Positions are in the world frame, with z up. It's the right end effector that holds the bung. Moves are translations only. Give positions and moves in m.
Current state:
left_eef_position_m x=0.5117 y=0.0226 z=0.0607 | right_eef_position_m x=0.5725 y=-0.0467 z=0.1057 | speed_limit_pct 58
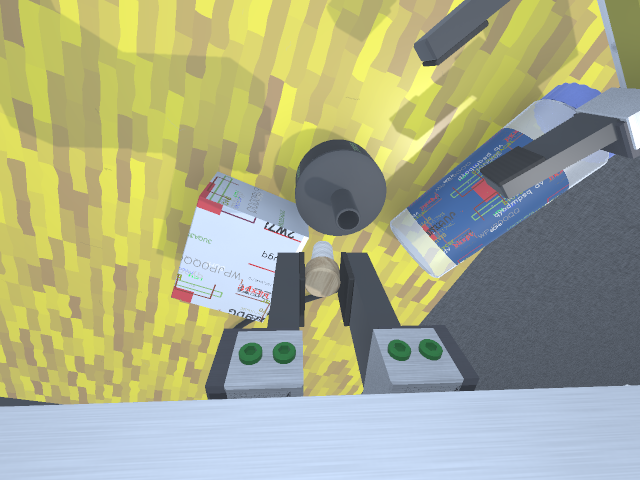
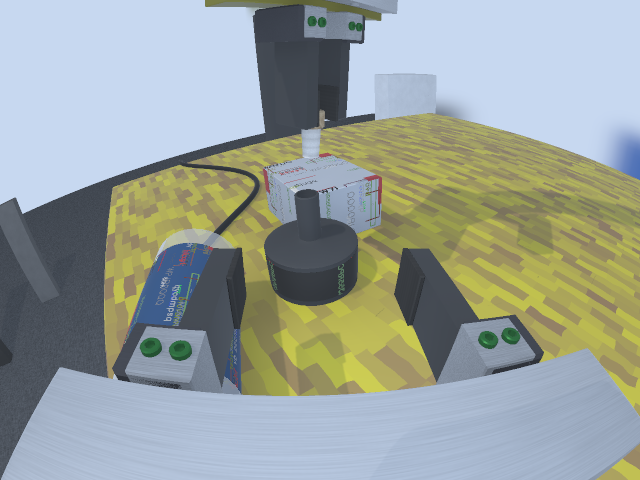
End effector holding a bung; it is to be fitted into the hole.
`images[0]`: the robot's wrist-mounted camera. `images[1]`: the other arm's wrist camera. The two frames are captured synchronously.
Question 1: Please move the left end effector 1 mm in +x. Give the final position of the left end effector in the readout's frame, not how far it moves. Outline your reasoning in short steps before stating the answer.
Now at x=0.5117 y=0.0226 z=0.0607
Move by x=0.0010 y=0.0000 z=0.0000
x: 0.5117 + 0.0010 = 0.5127
y: 0.0226 + 0.0000 = 0.0226
z: 0.0607 + 0.0000 = 0.0607
Answer: x=0.5127 y=0.0226 z=0.0607
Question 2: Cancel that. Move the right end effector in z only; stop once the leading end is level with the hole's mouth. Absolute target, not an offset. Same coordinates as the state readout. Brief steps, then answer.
Now at x=0.5725 y=-0.0467 z=0.1057
Move by x=0.0000 y=0.0000 z=-0.0185
x: 0.5725 + 0.0000 = 0.5725
y: -0.0467 + 0.0000 = -0.0467
z: 0.1057 - 0.0185 = 0.0872
Answer: x=0.5725 y=-0.0467 z=0.0872
